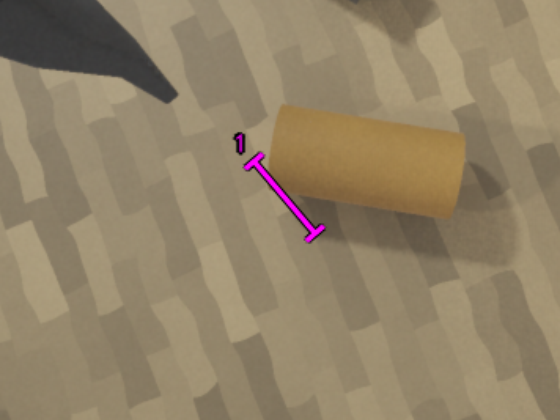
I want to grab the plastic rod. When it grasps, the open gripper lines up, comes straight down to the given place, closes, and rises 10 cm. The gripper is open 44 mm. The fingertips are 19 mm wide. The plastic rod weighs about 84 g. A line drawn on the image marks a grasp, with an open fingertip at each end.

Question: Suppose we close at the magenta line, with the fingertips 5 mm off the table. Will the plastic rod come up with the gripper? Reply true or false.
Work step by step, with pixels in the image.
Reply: Open fingertips: (254, 161) and (315, 233)
Way in: clear.
The fingers overlap it by 33 mm from their tips.
They meet a corner or a slope.
That's too steep for friction to hold.
Answer: false
